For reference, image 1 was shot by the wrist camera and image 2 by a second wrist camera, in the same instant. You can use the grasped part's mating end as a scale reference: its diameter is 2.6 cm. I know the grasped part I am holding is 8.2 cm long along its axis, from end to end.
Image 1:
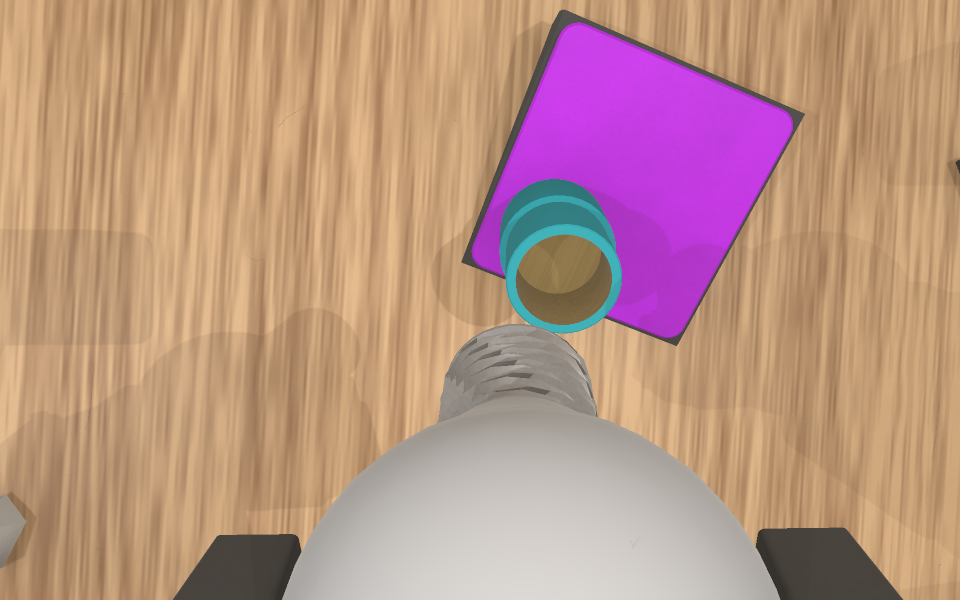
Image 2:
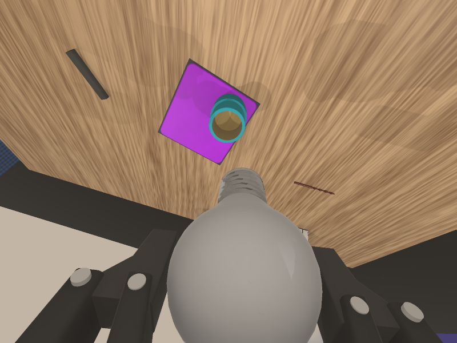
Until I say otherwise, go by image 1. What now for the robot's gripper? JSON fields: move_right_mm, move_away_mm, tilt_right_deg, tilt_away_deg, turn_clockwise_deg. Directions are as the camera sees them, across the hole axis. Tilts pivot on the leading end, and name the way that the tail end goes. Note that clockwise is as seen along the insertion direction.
{"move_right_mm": 13.0, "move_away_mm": 9.8, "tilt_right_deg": 0, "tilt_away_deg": -1, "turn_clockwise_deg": 0}

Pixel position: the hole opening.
(563, 280)

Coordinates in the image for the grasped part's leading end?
(516, 386)

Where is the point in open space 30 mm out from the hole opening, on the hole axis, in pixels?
(572, 322)

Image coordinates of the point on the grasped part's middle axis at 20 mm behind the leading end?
(519, 451)

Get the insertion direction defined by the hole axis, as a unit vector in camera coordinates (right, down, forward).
[0.04, -0.36, 0.93]

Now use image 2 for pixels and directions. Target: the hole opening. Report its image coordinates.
(226, 126)

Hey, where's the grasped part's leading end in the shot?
(241, 185)

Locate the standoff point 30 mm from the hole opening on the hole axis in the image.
(224, 138)

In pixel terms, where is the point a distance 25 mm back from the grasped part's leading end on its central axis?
(242, 213)

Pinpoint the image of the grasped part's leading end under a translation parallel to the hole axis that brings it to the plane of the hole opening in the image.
(241, 136)

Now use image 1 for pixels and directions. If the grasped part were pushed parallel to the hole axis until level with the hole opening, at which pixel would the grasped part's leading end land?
(513, 253)
